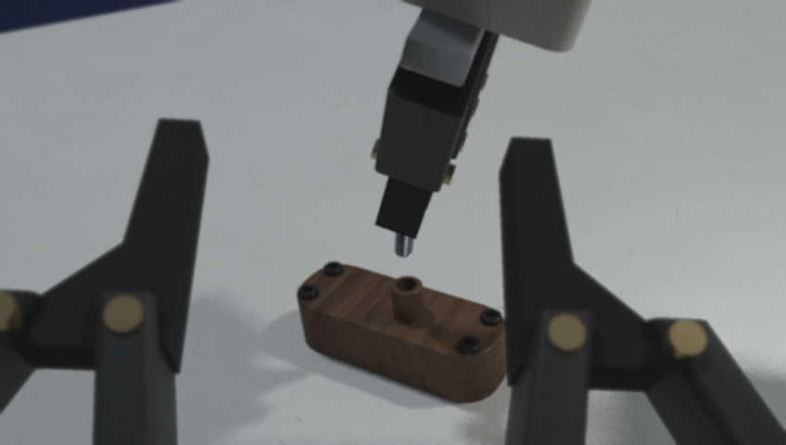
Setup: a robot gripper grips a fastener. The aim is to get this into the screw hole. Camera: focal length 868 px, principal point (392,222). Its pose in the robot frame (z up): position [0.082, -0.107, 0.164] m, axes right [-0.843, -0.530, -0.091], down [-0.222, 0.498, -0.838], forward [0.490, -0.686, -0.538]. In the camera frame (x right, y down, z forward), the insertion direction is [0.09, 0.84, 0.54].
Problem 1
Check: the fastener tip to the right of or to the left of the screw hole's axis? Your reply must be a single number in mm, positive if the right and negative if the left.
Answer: 0

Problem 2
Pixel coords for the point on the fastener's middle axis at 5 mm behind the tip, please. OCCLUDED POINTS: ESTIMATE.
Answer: (404,239)

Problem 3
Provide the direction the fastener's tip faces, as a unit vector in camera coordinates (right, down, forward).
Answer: [-0.04, 0.66, 0.75]

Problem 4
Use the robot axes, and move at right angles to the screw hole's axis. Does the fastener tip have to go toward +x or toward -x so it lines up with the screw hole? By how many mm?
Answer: +x, 1 mm

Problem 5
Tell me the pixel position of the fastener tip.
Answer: (403,250)

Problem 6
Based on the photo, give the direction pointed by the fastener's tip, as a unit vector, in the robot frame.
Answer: [0.25, -0.17, -0.95]

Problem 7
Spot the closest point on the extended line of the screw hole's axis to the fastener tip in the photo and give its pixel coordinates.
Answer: (402,247)

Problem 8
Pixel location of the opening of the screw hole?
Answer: (406,284)

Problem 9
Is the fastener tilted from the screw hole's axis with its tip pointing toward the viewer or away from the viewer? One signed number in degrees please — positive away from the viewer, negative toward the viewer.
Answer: 17

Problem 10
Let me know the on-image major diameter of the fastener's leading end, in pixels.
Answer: 18 px

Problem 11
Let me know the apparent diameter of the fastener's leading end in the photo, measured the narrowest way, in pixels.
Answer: 14 px

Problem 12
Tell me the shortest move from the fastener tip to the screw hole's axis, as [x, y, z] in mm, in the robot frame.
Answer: [1.0, -1.2, 0.0]

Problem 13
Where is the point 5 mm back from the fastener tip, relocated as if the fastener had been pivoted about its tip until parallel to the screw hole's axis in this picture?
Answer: (401,235)

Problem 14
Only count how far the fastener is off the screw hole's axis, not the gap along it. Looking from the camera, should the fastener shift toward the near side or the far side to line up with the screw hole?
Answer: Far side

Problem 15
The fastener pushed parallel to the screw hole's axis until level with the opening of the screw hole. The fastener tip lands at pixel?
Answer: (407,287)

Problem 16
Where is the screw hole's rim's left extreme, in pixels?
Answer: (395,285)

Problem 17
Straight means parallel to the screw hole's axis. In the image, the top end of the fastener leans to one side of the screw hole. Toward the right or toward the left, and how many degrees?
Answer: Toward the right, 6°

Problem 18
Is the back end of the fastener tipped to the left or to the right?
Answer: right

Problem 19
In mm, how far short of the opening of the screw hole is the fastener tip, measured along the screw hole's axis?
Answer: 13 mm
